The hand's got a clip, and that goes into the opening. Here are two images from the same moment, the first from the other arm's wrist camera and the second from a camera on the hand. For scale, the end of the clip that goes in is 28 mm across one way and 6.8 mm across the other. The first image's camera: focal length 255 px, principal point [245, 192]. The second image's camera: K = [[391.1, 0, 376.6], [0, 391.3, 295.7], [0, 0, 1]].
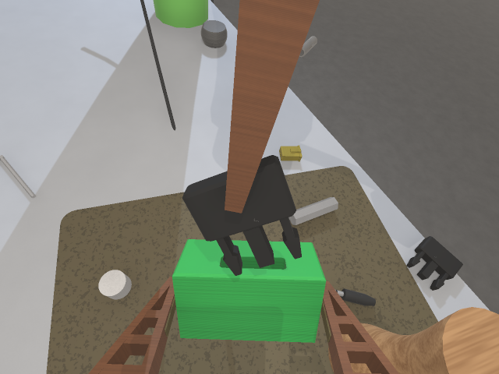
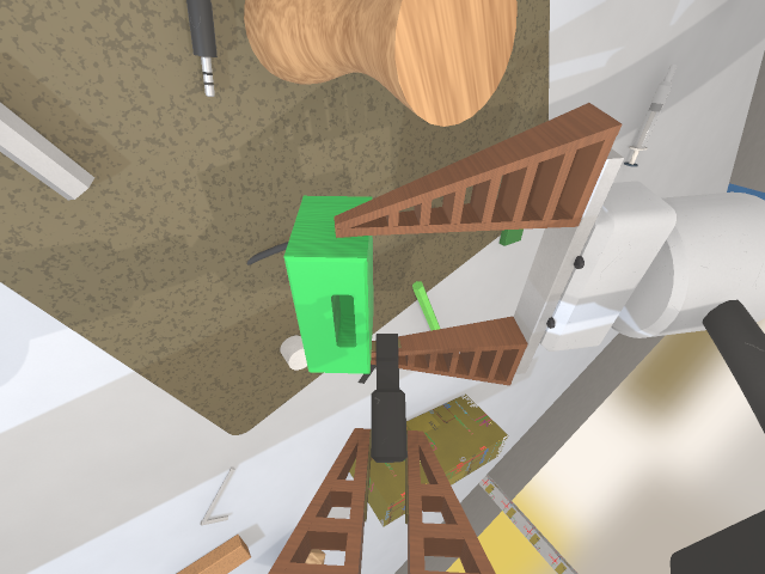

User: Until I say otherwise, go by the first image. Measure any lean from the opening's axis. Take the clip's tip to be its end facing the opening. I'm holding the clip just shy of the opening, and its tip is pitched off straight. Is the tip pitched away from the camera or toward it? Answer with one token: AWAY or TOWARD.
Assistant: AWAY
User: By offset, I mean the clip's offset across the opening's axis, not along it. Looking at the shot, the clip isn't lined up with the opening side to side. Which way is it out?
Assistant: Right
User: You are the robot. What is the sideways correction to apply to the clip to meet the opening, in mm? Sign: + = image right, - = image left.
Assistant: -5.7 mm
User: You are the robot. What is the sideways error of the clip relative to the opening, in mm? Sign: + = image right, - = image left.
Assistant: +5.7 mm
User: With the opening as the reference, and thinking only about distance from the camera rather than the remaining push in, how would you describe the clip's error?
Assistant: Closer to the camera than the target
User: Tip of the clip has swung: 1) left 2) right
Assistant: 2
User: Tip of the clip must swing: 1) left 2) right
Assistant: 1
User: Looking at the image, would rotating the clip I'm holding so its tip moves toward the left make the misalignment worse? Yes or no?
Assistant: No
